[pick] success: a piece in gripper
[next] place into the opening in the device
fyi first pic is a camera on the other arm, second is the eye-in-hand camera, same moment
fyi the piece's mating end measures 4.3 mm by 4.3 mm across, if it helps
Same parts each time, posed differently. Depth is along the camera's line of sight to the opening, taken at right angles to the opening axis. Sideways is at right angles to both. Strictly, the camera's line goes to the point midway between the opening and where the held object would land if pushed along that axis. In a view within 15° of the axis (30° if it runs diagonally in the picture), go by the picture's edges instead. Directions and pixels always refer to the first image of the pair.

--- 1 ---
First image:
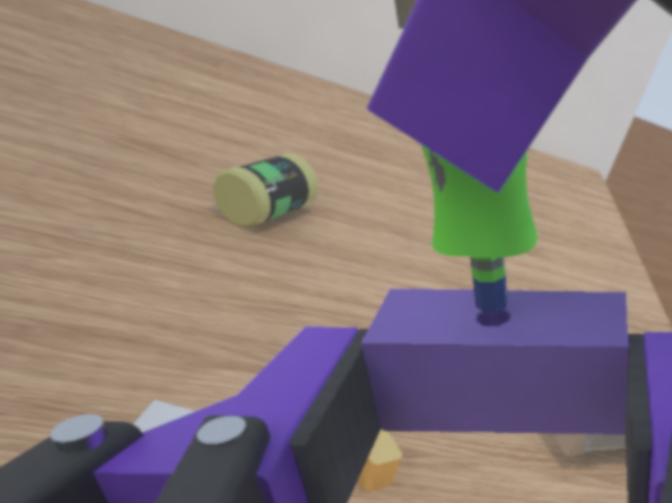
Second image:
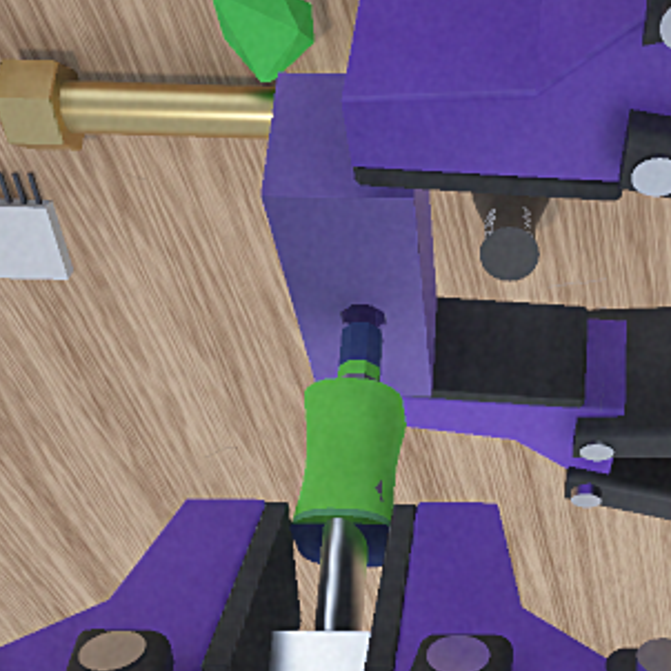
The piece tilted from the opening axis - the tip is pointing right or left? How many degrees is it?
0°
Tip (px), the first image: (492, 304)
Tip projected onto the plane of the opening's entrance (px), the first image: (493, 316)
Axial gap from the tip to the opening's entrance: 2 mm

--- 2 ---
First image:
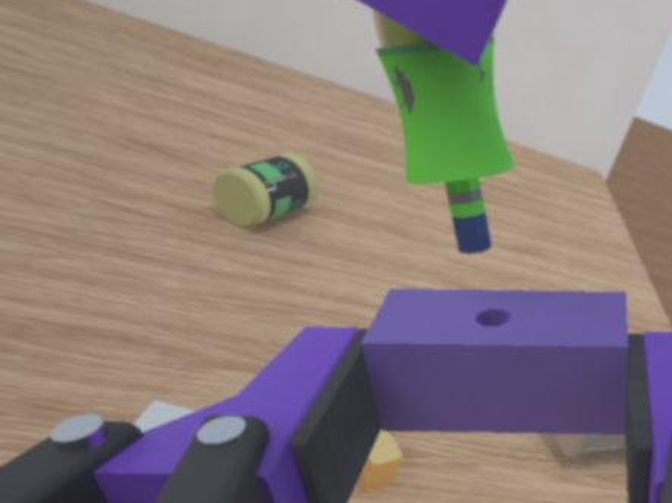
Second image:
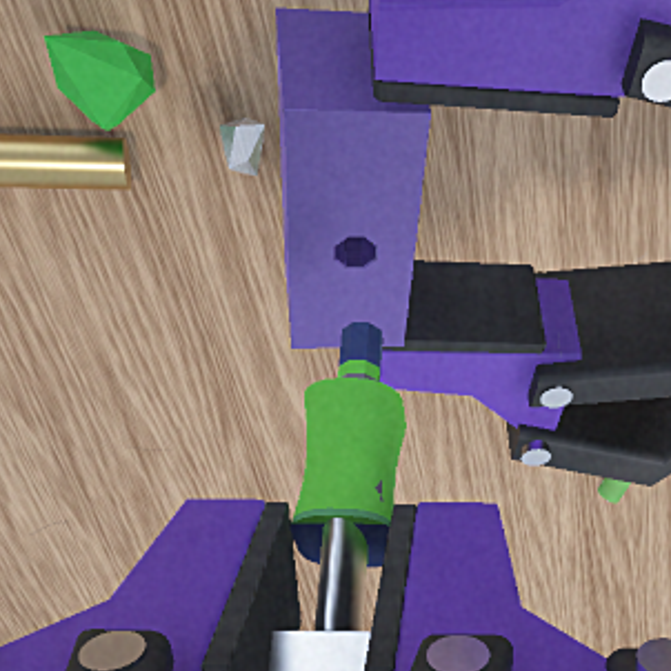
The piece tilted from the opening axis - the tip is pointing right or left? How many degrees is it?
Right, 5°
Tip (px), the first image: (475, 248)
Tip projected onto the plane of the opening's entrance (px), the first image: (482, 316)
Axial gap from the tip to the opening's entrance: 11 mm

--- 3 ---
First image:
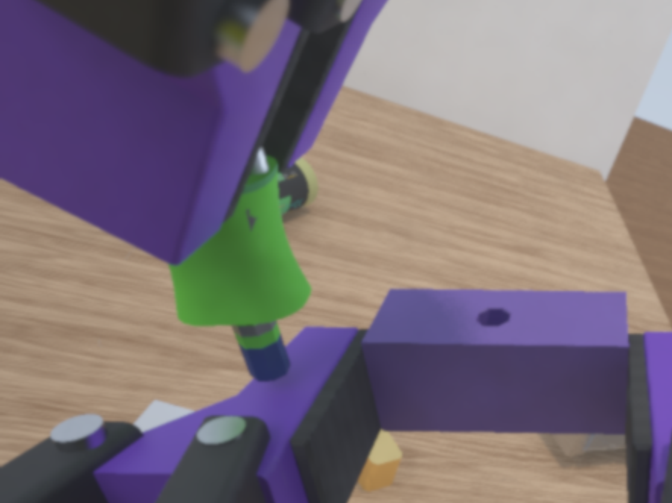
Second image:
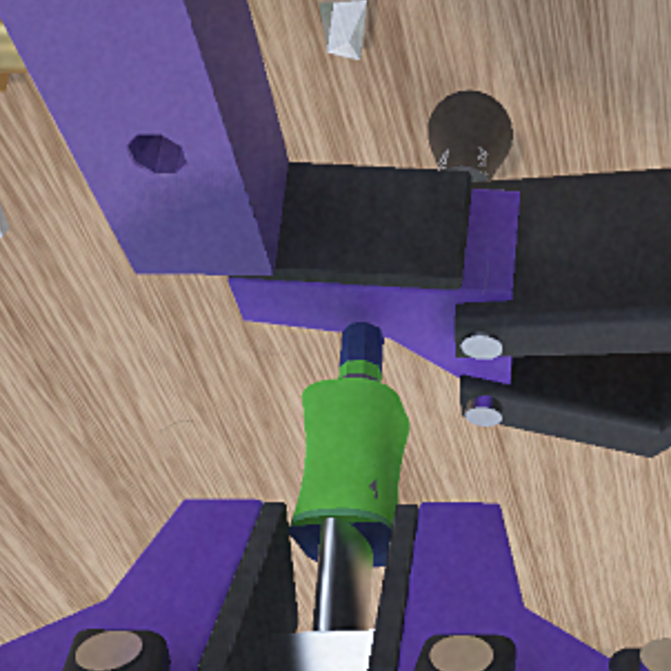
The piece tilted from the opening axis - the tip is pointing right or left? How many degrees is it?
0°
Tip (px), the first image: (271, 371)
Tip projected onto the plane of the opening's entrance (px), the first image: (274, 379)
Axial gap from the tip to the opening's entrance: 1 mm

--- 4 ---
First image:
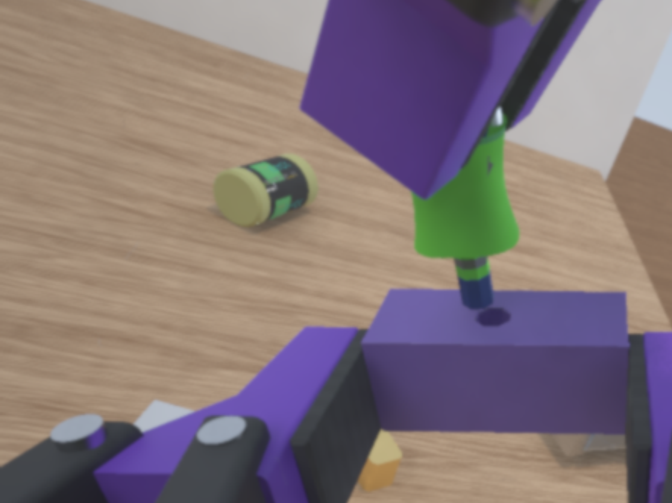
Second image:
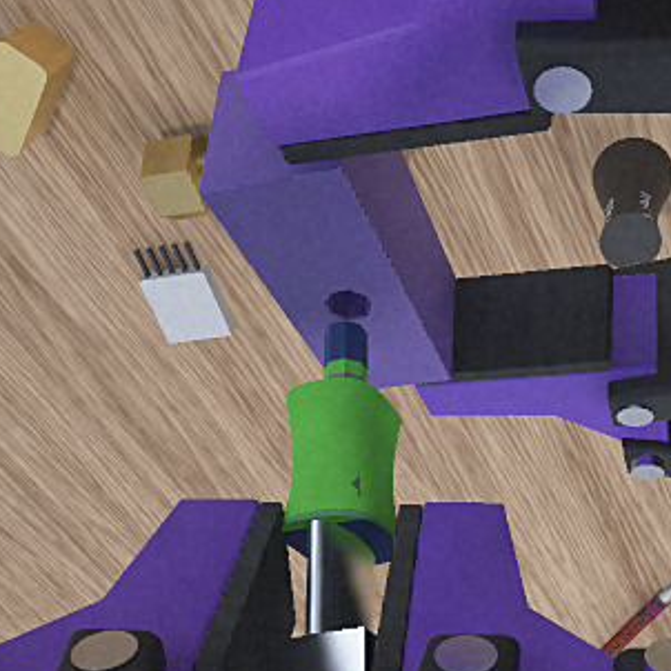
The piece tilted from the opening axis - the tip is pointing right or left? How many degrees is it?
Right, 3°
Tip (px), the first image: (478, 301)
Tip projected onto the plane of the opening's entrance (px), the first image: (479, 312)
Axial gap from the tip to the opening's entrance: 2 mm

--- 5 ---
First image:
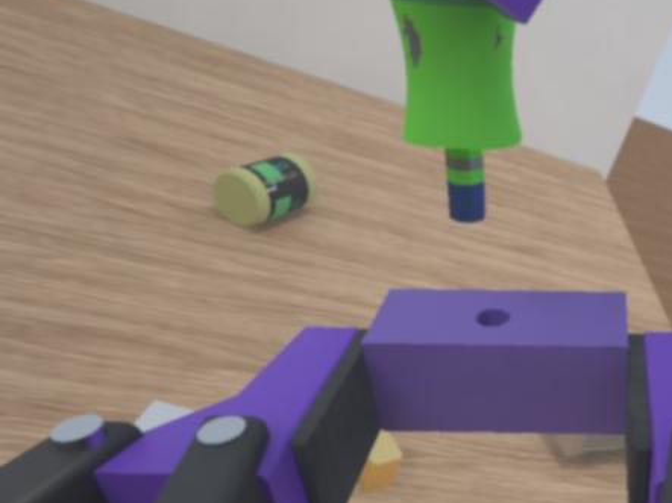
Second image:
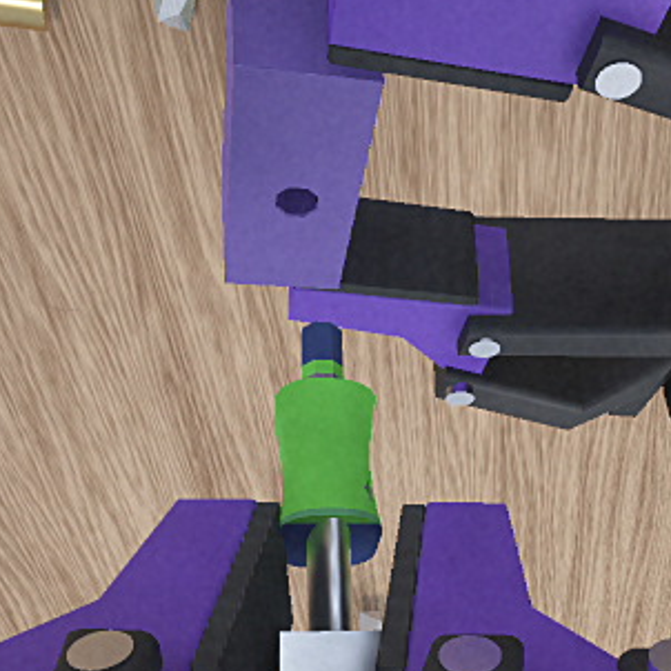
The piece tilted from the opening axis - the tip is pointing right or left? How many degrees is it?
Left, 3°
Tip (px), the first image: (468, 216)
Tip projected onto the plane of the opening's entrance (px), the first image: (480, 324)
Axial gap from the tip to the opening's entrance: 16 mm
